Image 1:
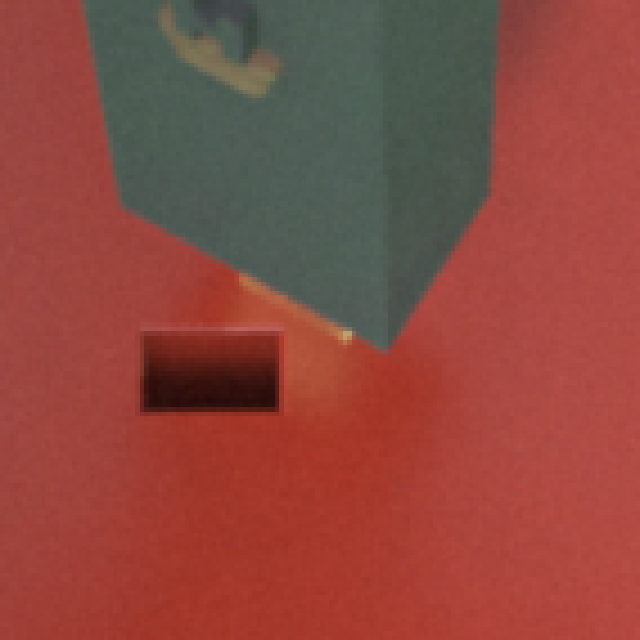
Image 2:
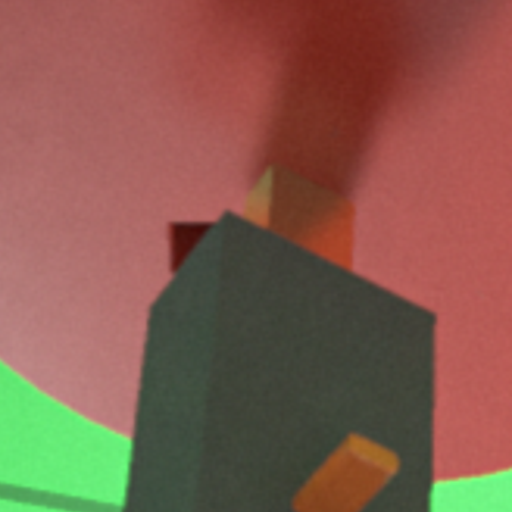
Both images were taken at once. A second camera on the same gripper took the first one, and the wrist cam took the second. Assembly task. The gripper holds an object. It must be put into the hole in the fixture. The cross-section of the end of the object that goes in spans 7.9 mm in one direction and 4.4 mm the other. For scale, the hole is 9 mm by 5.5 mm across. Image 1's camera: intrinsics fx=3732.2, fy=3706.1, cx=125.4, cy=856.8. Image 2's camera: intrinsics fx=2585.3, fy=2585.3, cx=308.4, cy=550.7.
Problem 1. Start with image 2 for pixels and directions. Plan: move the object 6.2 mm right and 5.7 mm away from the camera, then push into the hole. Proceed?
No. That move goes the wrong way. Swing the object's back end 2.6° right, pivoting on its tip. Roll it 31.7° counterclockwise, as seen from its back end. Move the object 6.2 mm left and 5.7 mm away from the camera. Then guide it straight in.
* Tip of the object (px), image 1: (310, 288)
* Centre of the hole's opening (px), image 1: (211, 370)
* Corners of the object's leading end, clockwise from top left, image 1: (276, 232), (381, 290), (345, 344), (240, 286)
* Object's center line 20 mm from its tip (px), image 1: (301, 154)
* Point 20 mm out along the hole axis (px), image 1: (208, 241)
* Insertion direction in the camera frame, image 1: [0.03, 0.26, 0.97]
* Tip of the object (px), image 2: (300, 199)
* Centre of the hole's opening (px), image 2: (224, 248)
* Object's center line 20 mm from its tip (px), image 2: (288, 366)
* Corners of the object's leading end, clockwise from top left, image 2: (273, 160), (355, 202), (327, 237), (245, 195)
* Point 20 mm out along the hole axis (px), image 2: (218, 414)
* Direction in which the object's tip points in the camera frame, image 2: [0.05, -0.73, 0.68]
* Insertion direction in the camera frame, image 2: [0.00, -0.73, 0.68]
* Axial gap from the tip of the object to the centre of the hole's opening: 0.3 mm
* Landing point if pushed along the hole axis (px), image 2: (300, 196)
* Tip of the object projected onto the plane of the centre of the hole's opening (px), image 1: (310, 290)

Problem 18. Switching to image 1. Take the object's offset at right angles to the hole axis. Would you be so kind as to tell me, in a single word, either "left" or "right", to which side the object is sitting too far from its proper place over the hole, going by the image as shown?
right

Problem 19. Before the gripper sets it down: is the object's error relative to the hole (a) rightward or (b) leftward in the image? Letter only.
a
